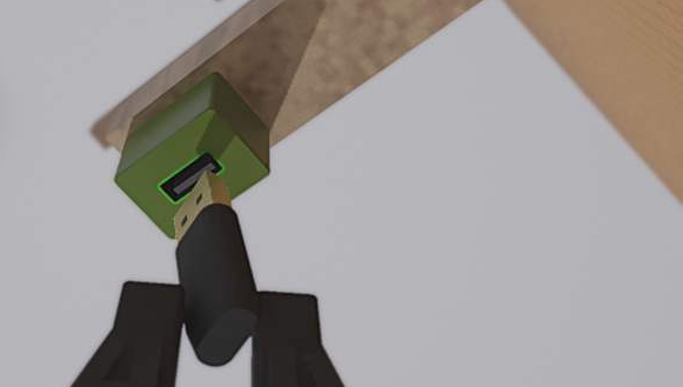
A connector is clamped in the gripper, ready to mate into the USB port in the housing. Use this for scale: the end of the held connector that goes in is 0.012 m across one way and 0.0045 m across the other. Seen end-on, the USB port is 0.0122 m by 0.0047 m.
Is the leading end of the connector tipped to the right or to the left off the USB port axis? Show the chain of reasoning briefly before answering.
Leading end at x=199, y=198
30 mm back along its center line: x=218, y=299
If it were straight, that would be at x=187, y=296
The difference has a component of 31.6 px to the right
At about 6.43 px/mm, that's 31.6 / 6.43 = 4.9 mm
Its tail end leans asin(4.9 / 30) = 9° that way, so its leading end points to the left
Final answer: Left
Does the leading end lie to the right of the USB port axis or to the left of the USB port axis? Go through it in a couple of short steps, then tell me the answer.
Leading end at x=199, y=198, USB port at x=190, y=177
Gap along the axis ≈ 5.9 mm
Pushed straight in, it lands at x=201, y=183
Its miss has a component of 10.8 px to the right
Scale that way ≈ 5.19 px/mm
Offset = 10.8 / 5.19 = 2.1 mm
Final answer: Right
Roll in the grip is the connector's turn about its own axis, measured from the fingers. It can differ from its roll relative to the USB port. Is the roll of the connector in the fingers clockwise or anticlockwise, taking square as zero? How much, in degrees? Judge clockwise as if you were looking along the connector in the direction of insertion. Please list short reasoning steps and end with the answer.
Across its leading end, its midline runs from x=188, y=193 to x=209, y=203
Square in the fingers, that would run from x=187, y=198 to x=211, y=198
So it's rolled about 29° clockwise
Final answer: Clockwise, 29°
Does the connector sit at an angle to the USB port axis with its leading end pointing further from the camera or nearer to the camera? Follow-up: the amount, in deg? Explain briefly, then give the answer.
If it were straight, the connector would be seen about 31° from end-on
It's seen about 32° from end-on
Its tail end leans 32 - 31 = 1° further from the camera, so its leading end points nearer to the camera
Final answer: Nearer, 1°
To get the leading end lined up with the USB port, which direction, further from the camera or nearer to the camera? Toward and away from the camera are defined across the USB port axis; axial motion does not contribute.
Nearer
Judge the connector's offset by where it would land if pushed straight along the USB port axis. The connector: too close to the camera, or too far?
Too far
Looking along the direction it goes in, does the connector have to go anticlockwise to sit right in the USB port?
No
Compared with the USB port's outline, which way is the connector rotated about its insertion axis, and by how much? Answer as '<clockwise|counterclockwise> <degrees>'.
counterclockwise 19
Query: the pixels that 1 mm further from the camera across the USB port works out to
4.5
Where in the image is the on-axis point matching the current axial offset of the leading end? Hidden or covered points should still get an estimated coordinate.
x=188, y=192
